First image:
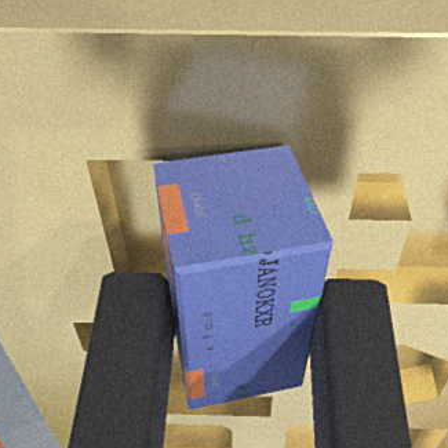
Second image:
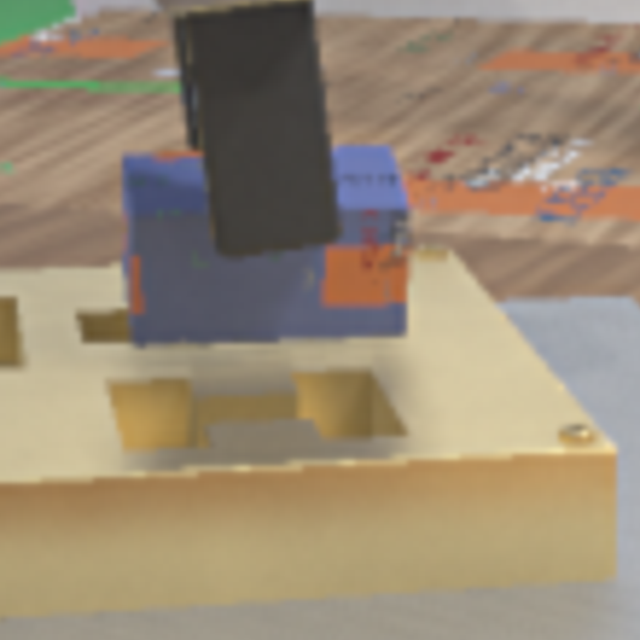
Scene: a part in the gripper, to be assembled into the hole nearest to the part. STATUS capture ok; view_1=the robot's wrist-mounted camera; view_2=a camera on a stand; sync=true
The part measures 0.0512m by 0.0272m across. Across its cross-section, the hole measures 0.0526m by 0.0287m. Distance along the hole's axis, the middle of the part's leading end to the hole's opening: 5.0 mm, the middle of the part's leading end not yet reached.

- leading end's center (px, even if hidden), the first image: (221, 237)
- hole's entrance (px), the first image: (164, 241)
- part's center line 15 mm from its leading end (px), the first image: (236, 288)
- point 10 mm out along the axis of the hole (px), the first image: (159, 273)
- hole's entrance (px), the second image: (215, 321)
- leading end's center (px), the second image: (263, 310)
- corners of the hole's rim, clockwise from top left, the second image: (75, 311), (340, 299), (360, 331), (83, 344)
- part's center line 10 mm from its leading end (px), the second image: (263, 263)
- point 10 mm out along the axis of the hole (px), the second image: (214, 270)
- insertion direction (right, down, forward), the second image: [0.00, 0.98, 0.20]
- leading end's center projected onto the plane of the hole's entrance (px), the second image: (264, 336)
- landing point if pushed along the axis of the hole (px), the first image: (222, 221)

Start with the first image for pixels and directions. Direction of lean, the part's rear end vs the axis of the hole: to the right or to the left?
right

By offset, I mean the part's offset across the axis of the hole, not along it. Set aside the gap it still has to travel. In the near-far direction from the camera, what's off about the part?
It's too near the camera.

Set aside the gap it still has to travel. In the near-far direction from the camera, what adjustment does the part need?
Move it farther from the camera.

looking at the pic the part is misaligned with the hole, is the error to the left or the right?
to the right

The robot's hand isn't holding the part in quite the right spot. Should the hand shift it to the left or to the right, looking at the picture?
It should shift it to the left.

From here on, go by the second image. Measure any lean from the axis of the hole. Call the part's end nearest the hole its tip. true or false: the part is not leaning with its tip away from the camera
false
